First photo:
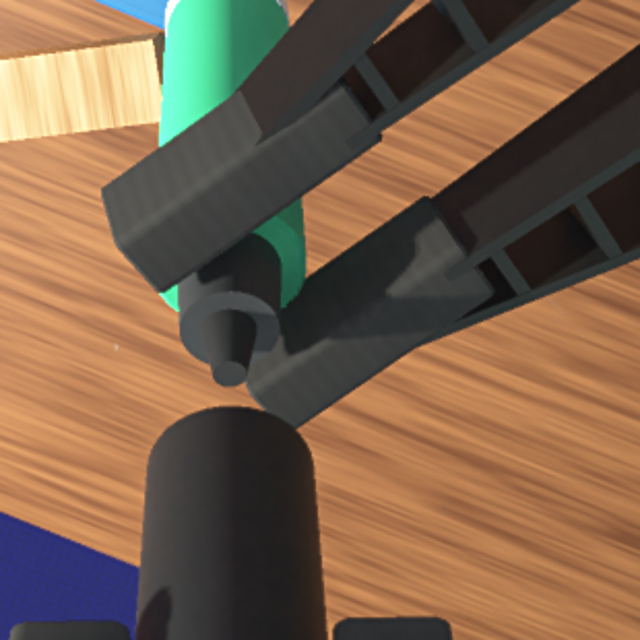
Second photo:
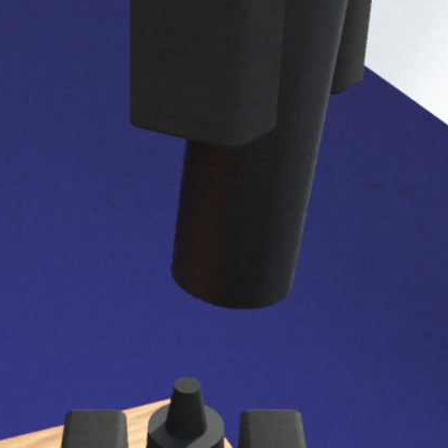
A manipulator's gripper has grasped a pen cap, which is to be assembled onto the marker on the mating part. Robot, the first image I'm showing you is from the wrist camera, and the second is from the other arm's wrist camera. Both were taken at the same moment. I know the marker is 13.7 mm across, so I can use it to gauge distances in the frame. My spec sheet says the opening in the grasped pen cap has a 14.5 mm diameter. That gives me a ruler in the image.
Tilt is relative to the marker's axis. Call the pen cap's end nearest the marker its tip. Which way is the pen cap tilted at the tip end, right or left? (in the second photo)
Left
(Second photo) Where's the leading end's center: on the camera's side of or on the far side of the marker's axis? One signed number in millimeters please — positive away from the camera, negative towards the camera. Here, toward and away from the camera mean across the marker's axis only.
-3.3
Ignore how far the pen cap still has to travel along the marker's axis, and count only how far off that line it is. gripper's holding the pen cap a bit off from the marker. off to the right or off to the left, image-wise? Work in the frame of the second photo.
to the right
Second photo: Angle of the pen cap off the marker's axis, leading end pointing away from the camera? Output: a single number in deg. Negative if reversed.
3
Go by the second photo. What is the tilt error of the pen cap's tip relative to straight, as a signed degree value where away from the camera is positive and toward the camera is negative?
+3°
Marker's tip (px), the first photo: (229, 374)
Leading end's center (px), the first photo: (230, 470)
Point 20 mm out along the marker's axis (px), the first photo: (230, 503)
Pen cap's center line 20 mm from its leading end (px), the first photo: (231, 617)
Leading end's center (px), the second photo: (231, 275)
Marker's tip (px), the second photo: (187, 385)
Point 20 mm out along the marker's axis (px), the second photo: (191, 272)
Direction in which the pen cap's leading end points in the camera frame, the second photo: [-0.10, 0.90, 0.42]
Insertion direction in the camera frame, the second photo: [-0.03, 0.92, 0.38]
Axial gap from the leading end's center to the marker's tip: 21.5 mm
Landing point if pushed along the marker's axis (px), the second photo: (224, 400)
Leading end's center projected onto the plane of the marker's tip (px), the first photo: (229, 331)
